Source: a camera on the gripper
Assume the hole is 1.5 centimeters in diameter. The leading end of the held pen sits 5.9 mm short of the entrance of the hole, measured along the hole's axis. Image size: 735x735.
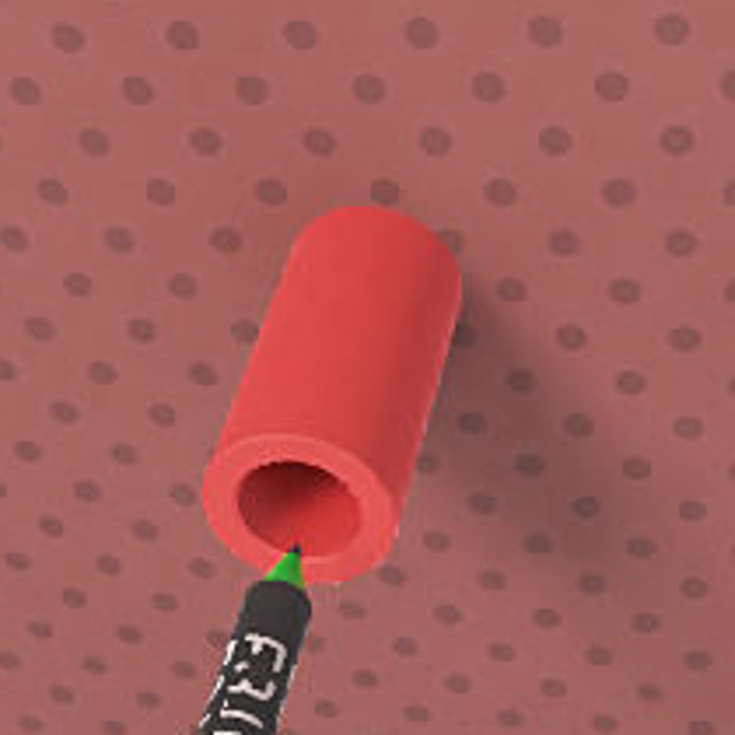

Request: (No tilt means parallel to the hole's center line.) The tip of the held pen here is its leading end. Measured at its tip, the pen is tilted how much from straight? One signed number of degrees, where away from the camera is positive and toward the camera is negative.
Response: +3°
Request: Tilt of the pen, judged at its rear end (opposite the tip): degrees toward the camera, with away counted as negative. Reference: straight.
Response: 3°
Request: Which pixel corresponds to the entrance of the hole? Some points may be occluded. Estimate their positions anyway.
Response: x=298, y=513
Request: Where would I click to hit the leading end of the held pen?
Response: x=297, y=546
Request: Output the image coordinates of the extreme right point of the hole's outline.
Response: x=359, y=533
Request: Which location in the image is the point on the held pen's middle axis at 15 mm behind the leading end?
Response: x=268, y=634
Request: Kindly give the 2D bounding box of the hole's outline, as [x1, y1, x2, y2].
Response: [235, 464, 361, 560]
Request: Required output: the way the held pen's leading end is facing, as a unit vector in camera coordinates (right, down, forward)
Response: [0.16, -0.66, 0.73]
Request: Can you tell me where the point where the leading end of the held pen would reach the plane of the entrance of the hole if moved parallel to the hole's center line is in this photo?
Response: x=308, y=512
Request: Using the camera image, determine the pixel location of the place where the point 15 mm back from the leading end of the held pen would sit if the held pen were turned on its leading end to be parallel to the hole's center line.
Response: x=267, y=638
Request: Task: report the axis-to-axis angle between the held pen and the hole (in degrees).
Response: 3°
